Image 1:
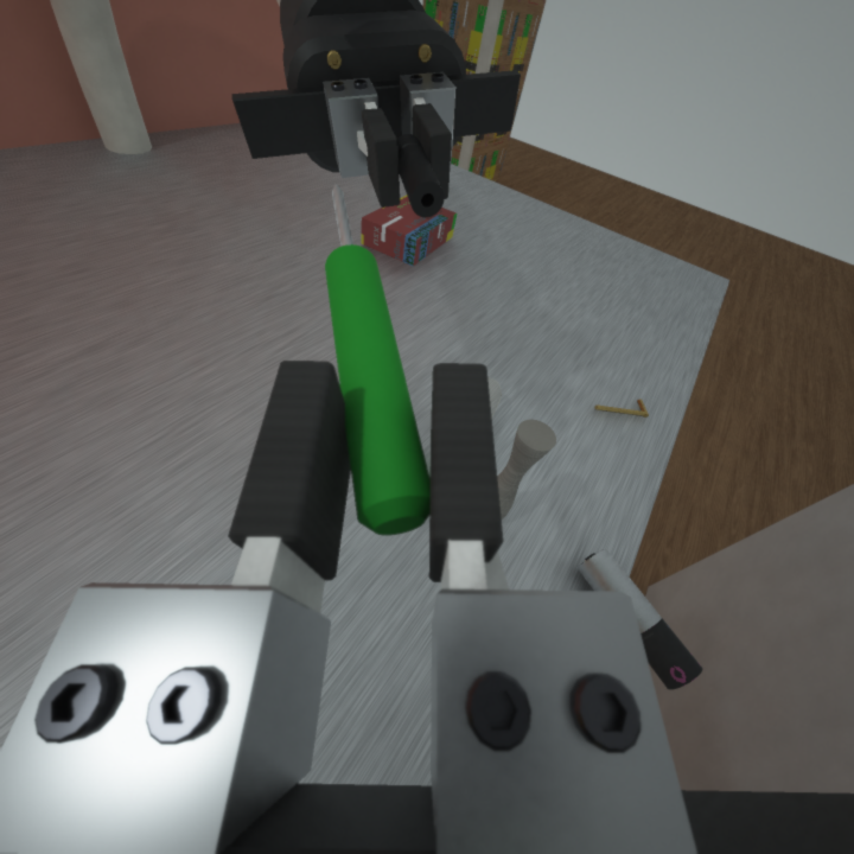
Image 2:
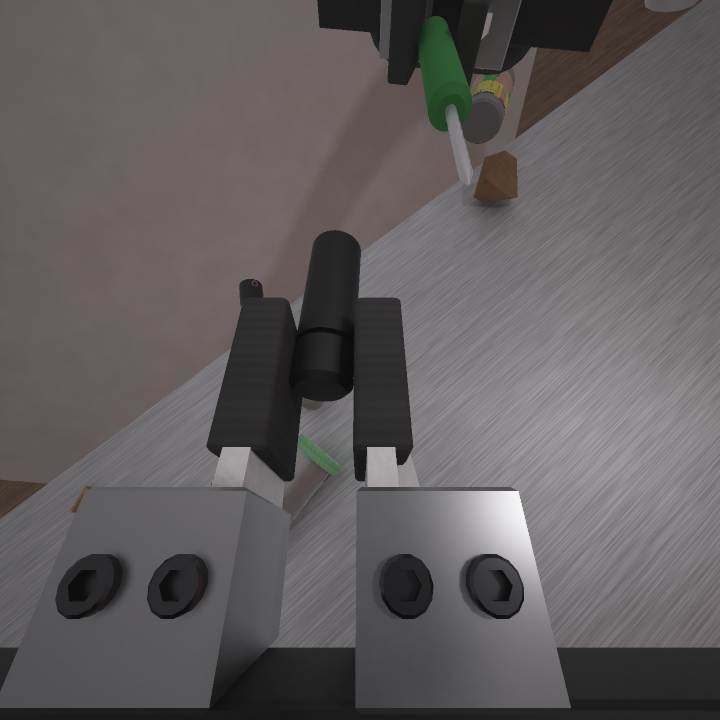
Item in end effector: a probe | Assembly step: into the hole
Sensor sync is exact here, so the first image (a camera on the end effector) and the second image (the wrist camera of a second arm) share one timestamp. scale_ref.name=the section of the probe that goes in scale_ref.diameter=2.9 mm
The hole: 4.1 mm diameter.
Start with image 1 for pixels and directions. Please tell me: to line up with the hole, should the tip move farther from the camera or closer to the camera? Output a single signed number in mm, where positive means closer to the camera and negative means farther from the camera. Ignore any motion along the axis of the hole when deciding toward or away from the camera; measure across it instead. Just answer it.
-16.5
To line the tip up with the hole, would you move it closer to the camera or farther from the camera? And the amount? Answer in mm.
farther, 16.5 mm
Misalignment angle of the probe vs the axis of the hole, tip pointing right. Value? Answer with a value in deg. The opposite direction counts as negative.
0
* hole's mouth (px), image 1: [427, 200]
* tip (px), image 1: [336, 185]
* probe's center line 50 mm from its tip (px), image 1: [360, 313]
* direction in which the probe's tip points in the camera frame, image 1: [-0.22, -0.83, 0.51]
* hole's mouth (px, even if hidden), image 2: [336, 251]
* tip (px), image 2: [468, 185]
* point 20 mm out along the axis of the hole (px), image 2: [343, 197]
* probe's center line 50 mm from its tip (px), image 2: [444, 85]
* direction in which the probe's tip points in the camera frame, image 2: [-0.04, 0.85, -0.52]
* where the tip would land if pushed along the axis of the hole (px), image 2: [474, 209]
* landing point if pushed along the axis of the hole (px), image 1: [333, 170]
